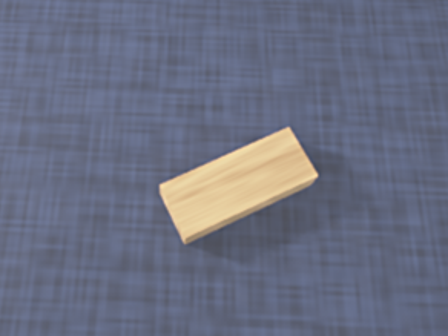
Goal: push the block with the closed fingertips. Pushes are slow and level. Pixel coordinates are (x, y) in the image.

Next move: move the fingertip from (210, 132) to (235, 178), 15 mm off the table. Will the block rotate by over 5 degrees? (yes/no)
no
